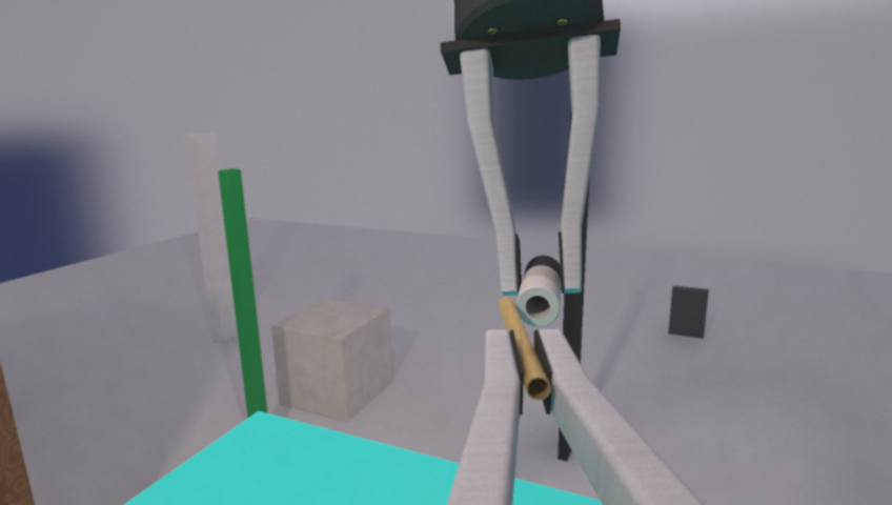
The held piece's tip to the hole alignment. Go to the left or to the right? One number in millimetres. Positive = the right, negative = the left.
13
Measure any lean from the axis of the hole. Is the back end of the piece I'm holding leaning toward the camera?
Yes.
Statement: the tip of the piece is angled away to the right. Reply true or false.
false
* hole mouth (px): x=537, y=307
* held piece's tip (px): x=505, y=304
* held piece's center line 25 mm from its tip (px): x=511, y=319
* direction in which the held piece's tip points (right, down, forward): [0.01, -0.15, 0.99]
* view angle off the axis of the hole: 21°
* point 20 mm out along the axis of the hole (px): x=534, y=325
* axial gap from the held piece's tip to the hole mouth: 2 mm
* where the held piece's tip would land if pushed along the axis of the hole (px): x=506, y=302
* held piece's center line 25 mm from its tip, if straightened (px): x=498, y=327
